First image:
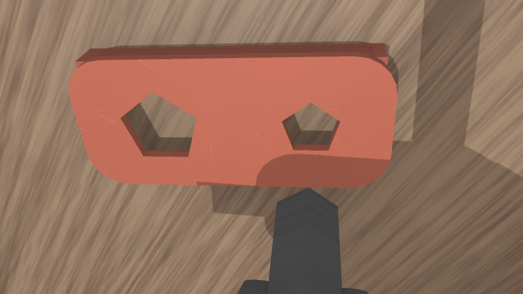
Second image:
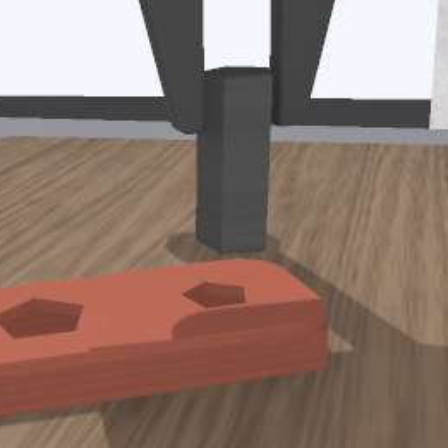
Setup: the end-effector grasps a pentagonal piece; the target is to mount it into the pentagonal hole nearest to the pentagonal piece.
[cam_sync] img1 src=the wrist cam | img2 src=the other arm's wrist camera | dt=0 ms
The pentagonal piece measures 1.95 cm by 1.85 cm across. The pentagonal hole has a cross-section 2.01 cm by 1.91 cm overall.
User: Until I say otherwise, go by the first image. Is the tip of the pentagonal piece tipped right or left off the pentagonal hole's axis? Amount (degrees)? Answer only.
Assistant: Left, 1 degree

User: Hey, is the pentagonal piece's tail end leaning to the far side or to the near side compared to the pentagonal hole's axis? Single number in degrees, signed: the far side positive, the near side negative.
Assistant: 3

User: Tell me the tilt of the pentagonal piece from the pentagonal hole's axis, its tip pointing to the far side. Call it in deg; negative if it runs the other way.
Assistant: -3

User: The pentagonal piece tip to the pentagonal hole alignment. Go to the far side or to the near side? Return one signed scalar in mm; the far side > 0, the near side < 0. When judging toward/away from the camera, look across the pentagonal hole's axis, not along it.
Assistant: -17.2

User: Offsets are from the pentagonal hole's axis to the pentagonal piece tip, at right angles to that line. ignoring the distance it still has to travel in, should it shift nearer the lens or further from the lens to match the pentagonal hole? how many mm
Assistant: nearer the lens, 17.2 mm

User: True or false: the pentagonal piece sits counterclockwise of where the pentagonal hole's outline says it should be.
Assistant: False.

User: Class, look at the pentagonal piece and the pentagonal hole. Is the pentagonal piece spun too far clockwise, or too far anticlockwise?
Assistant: clockwise

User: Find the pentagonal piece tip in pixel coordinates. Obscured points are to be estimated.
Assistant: (306, 209)

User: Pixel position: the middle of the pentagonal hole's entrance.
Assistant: (310, 129)

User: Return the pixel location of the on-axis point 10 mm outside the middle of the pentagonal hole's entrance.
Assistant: (310, 145)

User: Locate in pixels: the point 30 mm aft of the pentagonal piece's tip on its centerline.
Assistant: (304, 284)

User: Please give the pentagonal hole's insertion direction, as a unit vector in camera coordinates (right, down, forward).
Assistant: [0.11, -0.54, 0.84]

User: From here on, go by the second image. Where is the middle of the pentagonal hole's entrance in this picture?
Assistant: (216, 294)

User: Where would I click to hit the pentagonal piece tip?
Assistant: (233, 242)

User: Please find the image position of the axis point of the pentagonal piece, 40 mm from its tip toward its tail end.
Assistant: (237, 96)

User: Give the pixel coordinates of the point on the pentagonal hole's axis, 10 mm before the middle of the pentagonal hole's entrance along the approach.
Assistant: (215, 263)

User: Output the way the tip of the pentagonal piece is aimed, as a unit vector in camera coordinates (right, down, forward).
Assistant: [0.05, 0.95, 0.32]

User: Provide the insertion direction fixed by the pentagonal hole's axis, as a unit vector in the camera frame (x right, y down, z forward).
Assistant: [0.07, 0.96, 0.28]

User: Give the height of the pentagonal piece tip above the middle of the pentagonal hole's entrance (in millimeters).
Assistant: 22.5 mm

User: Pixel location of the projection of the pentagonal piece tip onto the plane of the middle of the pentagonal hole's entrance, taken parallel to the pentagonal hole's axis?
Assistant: (234, 318)

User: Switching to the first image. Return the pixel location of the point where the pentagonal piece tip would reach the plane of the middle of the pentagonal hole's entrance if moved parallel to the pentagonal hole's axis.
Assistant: (308, 170)
